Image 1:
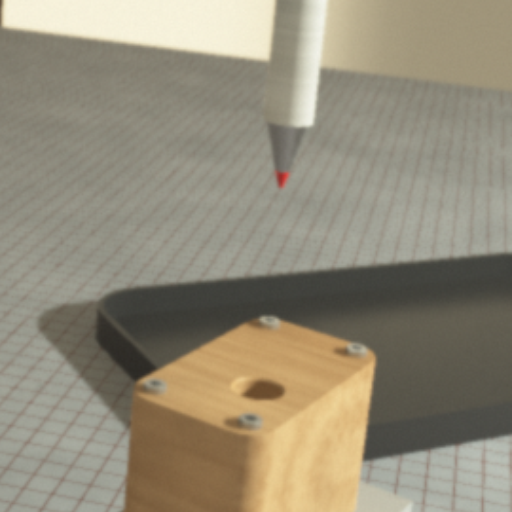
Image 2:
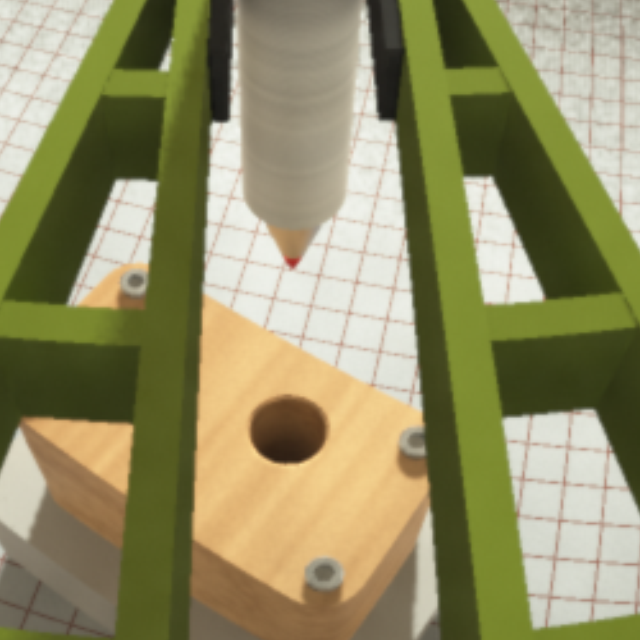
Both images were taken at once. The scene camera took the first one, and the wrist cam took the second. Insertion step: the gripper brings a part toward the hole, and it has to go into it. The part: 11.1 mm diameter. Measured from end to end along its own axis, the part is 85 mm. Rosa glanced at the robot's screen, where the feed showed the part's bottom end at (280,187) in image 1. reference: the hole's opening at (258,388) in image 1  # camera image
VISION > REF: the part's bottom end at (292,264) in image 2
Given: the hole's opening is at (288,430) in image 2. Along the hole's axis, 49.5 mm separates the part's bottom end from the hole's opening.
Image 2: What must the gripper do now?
It's lined up and straight, so push it straight in.

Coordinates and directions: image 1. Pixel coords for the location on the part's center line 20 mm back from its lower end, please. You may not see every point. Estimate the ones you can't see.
(289,100)

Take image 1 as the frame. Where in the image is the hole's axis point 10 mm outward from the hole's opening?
(262,349)

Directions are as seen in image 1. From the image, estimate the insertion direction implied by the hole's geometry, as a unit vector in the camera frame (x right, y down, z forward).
[-0.09, 0.96, 0.25]

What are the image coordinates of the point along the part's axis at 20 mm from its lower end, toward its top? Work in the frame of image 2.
(295,162)

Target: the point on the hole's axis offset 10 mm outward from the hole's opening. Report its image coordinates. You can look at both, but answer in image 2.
(288,404)

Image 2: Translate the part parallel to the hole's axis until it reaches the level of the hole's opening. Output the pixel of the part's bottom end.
(288,429)

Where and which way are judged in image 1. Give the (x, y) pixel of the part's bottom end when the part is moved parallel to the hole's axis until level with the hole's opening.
(258,388)

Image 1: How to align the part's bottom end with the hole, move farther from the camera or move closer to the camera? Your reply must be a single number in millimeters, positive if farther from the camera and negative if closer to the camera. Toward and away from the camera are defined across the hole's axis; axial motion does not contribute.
0.0
